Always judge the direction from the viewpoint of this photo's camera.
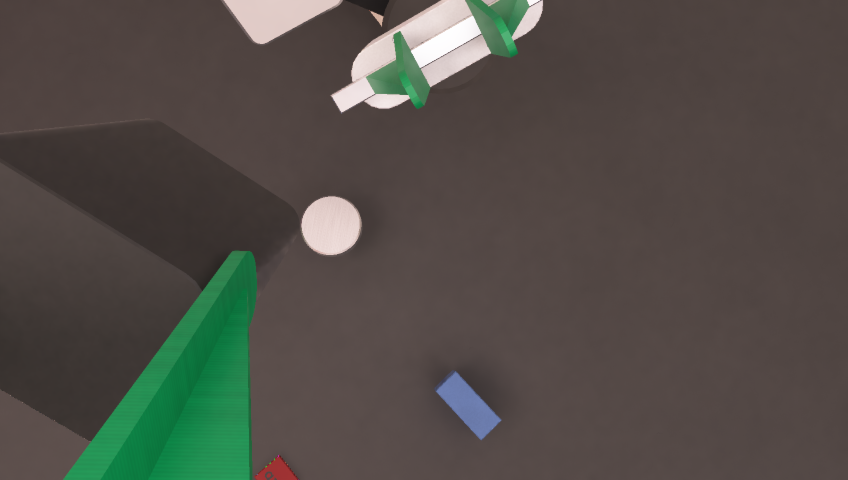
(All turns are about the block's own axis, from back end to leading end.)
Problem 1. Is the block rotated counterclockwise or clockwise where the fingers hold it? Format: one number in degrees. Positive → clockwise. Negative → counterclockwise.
31.3
